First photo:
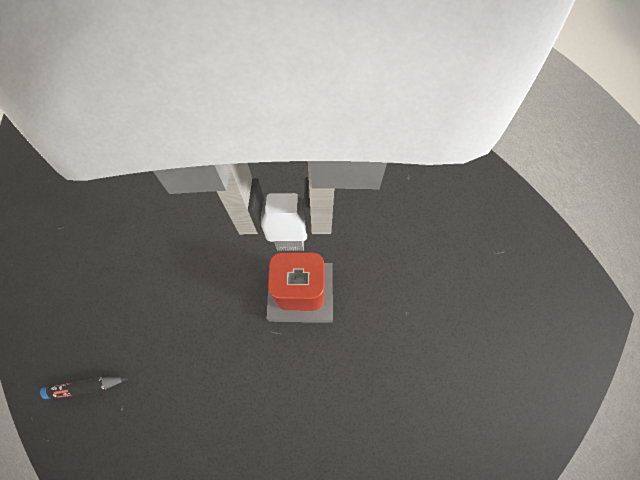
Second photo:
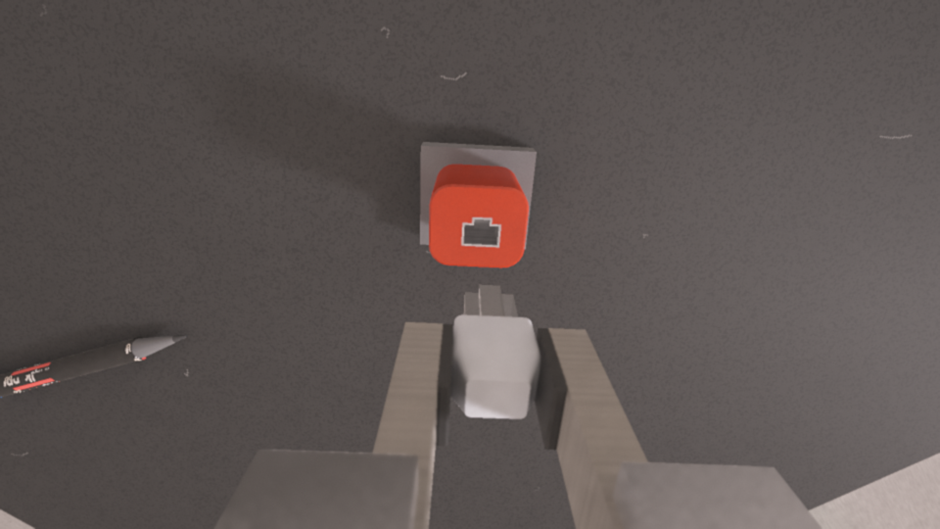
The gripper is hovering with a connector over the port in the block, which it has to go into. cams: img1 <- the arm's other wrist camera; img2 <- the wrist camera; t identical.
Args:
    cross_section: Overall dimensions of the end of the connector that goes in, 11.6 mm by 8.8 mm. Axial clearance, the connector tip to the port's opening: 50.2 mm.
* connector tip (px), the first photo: (290, 244)
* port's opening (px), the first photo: (298, 278)
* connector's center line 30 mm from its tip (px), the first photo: (282, 208)
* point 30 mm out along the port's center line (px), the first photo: (293, 260)
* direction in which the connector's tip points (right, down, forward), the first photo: [0.00, 0.40, 0.92]
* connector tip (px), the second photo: (488, 305)
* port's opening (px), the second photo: (481, 235)
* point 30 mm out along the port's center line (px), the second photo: (484, 270)
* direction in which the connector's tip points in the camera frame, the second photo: [-0.01, -0.40, 0.92]
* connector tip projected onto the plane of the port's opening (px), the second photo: (481, 235)
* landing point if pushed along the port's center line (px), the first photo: (298, 278)
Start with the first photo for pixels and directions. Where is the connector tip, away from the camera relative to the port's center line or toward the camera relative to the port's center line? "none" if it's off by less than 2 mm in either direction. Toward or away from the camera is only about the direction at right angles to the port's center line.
none
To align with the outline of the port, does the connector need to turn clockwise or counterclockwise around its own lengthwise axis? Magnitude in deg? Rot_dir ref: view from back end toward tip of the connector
0.0°
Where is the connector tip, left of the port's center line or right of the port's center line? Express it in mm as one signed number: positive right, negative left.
+0.1
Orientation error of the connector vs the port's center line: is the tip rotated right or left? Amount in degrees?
0.0°
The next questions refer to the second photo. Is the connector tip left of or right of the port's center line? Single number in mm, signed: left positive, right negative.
-0.1
